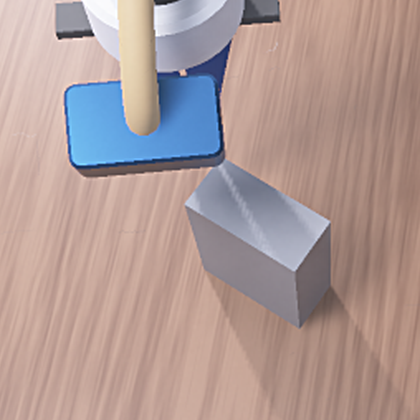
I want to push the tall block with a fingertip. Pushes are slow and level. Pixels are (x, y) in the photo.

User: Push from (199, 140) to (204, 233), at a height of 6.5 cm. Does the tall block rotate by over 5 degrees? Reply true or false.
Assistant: true
